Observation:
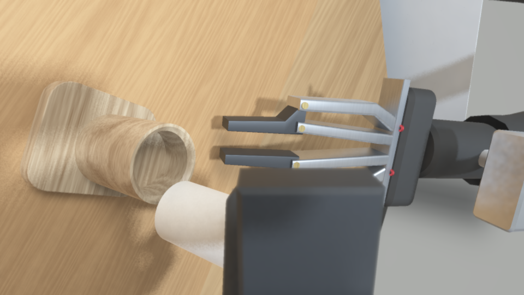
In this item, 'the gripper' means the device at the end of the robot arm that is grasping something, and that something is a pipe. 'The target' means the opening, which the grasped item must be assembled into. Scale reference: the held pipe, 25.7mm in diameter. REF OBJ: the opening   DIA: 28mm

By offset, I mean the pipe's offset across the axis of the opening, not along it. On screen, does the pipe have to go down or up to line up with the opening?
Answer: Up
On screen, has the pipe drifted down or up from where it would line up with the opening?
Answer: Down
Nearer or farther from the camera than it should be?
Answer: farther
